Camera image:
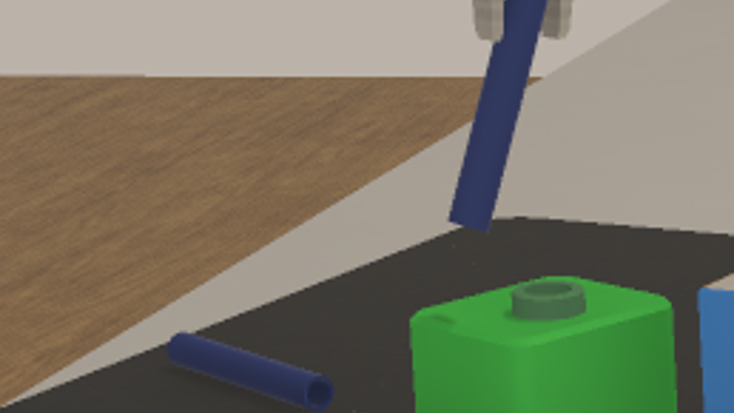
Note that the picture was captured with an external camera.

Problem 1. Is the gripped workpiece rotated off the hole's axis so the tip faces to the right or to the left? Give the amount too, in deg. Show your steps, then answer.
Tip at (468, 226)
30 mm back along its center line: (503, 87)
If it were straight, that would be at (459, 85)
The difference has a component of 44.4 px to the right
At about 4.85 px/mm, that's 44.4 / 4.85 = 9.2 mm
Its back end leans asin(9.2 / 30) = 18° that way, so its tip points to the left
Answer: left, 18°
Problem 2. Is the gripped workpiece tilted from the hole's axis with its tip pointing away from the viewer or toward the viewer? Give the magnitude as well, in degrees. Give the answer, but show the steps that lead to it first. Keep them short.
If it were straight, the gripped workpiece would be seen about 77° from end-on
It's seen about 87° from end-on
Its back end leans 87 - 77 = 10° away from the viewer, so its tip points toward the viewer
Answer: toward, 10°
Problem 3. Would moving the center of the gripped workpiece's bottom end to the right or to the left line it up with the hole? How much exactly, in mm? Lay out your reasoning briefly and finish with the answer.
Tip at (468, 226), hole at (547, 289)
Gap along the axis ≈ 14.9 mm
Pushed straight in, it lands at (472, 295)
Its miss has a component of 75.6 px to the left
Scale that way ≈ 4.81 px/mm
Offset = 75.6 / 4.81 = 15.7 mm
Answer: right, 15.7 mm
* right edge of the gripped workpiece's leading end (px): (488, 231)
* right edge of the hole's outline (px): (572, 287)
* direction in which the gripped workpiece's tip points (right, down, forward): [-0.25, 0.97, 0.02]
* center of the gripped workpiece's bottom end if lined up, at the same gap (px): (543, 219)
